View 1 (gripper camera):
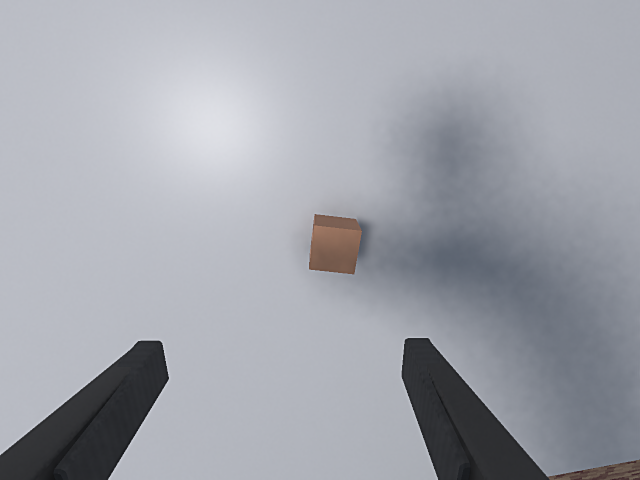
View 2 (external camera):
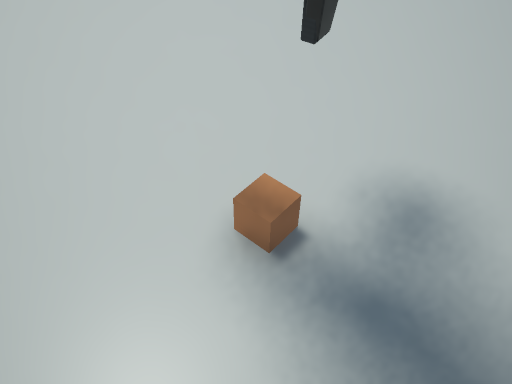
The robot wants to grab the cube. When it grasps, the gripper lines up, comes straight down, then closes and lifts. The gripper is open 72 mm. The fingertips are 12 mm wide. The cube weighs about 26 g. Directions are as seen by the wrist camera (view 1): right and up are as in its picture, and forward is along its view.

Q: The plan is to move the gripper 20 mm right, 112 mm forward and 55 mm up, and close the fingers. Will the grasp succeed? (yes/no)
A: no
